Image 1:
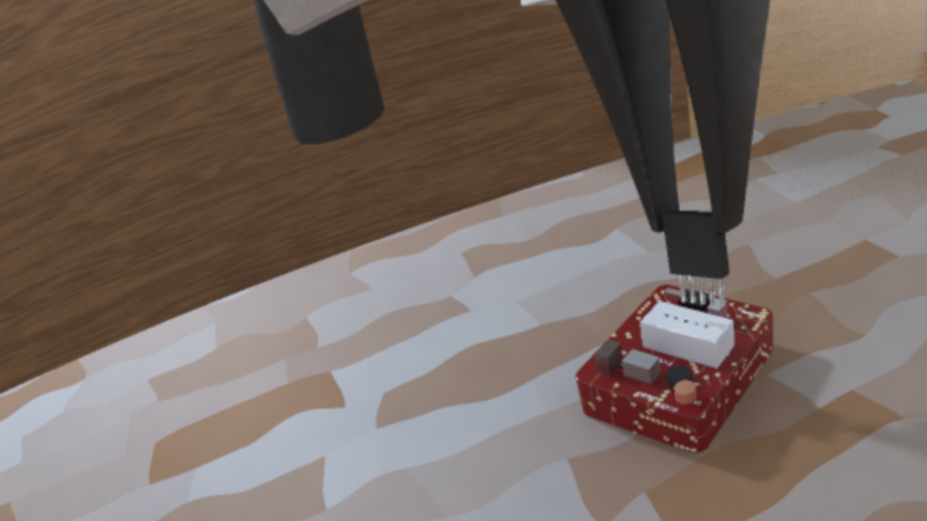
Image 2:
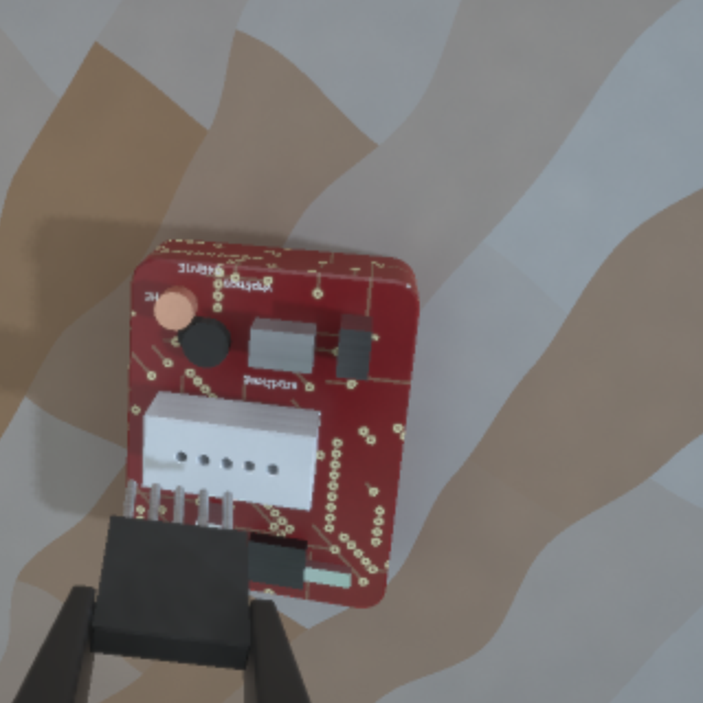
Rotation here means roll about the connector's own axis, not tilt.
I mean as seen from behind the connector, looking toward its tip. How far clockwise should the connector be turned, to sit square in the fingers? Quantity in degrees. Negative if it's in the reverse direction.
-3

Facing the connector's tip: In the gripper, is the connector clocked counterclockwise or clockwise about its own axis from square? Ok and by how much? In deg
3° counterclockwise
